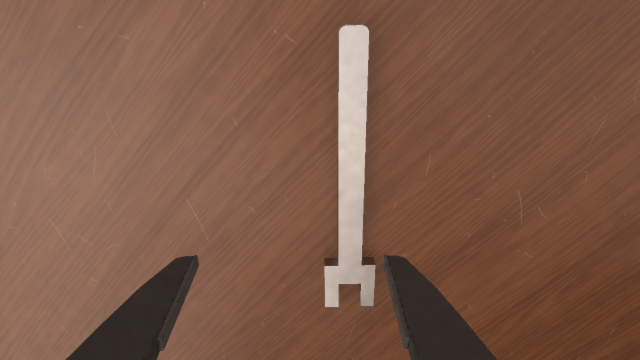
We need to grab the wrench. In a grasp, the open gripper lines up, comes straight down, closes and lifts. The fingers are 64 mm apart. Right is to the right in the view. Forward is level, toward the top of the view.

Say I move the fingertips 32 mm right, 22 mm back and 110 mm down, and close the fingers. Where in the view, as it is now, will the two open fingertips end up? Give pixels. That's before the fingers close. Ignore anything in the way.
[300, 180] and [403, 180]

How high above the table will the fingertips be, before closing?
4 mm

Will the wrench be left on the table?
No.
